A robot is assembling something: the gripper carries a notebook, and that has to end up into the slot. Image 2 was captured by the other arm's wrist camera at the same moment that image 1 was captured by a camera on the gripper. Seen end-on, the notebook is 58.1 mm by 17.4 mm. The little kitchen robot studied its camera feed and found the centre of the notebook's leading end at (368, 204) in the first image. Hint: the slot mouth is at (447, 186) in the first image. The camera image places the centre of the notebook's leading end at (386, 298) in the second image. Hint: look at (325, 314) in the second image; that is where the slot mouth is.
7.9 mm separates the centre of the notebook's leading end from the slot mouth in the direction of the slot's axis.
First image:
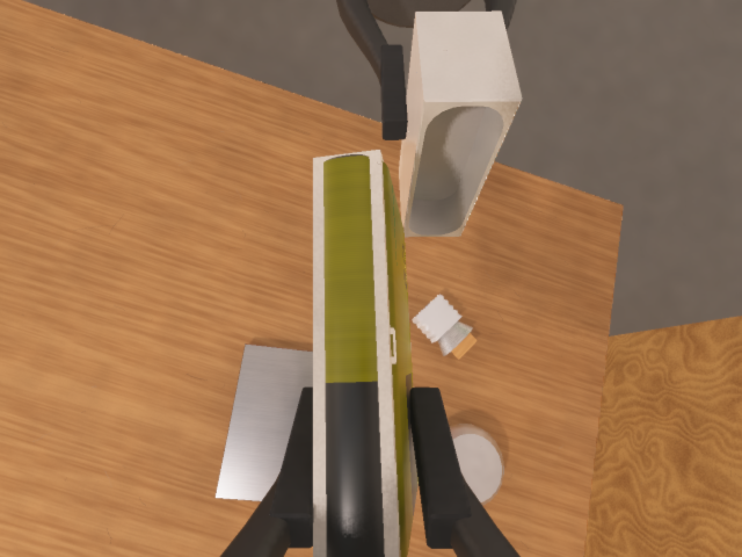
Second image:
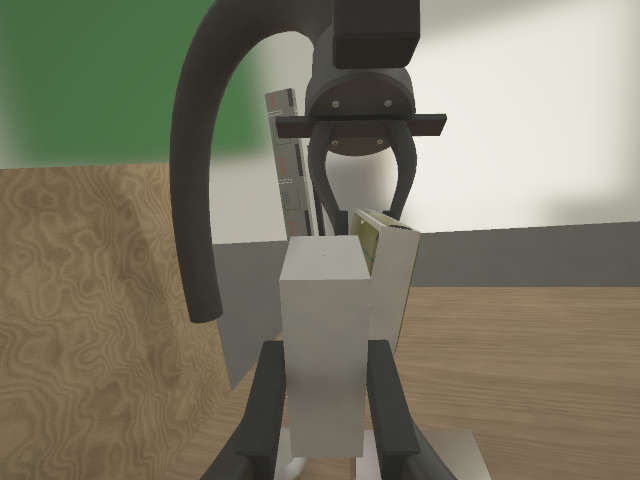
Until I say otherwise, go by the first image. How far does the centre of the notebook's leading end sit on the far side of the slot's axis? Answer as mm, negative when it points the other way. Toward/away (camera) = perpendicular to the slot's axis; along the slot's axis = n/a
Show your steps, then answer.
The first image: leading end at (368, 204), slot at (447, 186)
The second image: leading end at (386, 298), slot at (325, 314)
Let g be the gap along the axis, d the offset away from the first image's camera, and s the offset to the right in the first image
s ≈ -23.9 mm
In the first image it looks 1.5 mm out along the axis: 0.81 g + 0.58 d + 0.07 s = 1.5
In the second image it looks 6.2 mm out along the axis: 0.56 g - 0.82 d + 0.11 s = 6.2
Solving: g = 7.8 mm, d = -5.4 mm
So: -5.4

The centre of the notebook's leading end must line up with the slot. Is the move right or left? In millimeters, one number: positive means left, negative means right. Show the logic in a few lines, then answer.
Leading end at (368, 204), slot at (447, 186)
Gap along the axis ≈ 7.9 mm
Pushed straight in, it lands at (367, 182)
Its miss has a component of 78.8 px left
Scale that way ≈ 3.29 px/mm
Offset = 78.8 / 3.29 = 24.0 mm
So: -24.0

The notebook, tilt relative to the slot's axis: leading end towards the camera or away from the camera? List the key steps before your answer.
If it were straight, the notebook would be seen about 56° from end-on
It's seen about 66° from end-on
Its tail end leans 66 - 56 = 10° away from the camera, so its leading end points towards the camera
So: Towards

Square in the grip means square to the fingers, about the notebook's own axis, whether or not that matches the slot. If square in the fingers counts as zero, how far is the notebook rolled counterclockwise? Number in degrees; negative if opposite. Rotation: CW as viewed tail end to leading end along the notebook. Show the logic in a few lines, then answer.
Across its leading end, its midline runs from (342, 207) to (394, 201)
Square in the fingers, that would run from (342, 205) to (394, 203)
So it's rolled about 10° counterclockwise
So: 10

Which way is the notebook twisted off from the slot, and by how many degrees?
Counterclockwise, 10°

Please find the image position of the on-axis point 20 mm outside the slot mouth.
(453, 243)

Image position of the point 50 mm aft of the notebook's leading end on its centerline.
(374, 380)

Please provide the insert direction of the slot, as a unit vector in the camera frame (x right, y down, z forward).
[-0.01, -0.92, 0.39]

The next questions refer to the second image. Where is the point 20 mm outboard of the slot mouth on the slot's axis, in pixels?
(325, 288)

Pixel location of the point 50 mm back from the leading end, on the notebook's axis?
(367, 265)

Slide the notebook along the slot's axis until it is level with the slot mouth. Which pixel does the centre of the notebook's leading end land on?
(390, 309)
